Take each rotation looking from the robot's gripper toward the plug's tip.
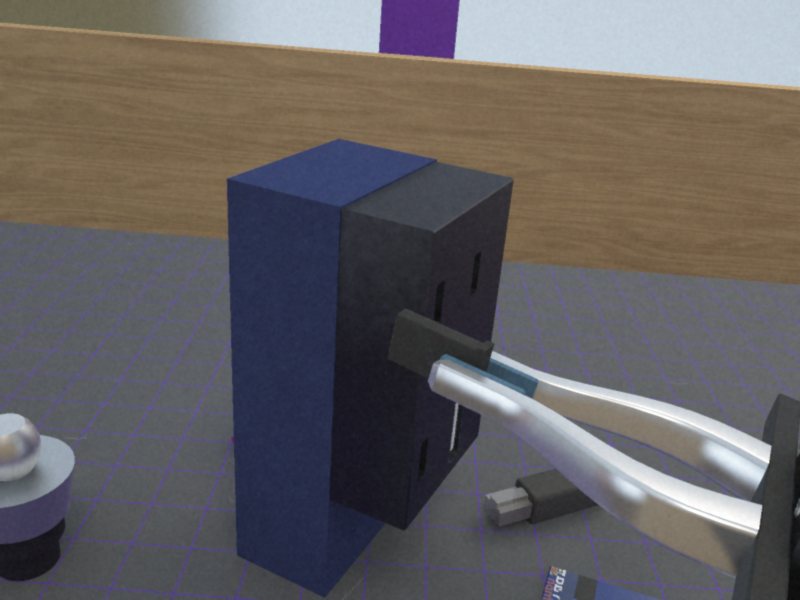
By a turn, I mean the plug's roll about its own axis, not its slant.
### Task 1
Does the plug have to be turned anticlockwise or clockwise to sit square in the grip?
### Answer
clockwise
